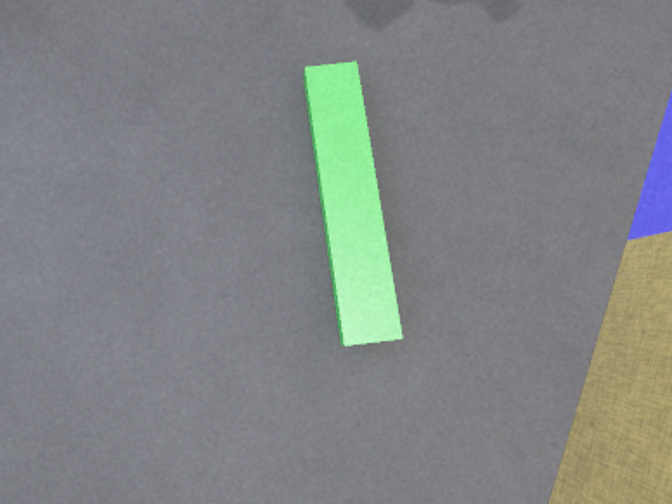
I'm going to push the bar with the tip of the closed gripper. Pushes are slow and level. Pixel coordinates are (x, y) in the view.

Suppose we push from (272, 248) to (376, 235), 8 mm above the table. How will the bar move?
It slides, and turns counterclockwise by about 25° (seen from above).
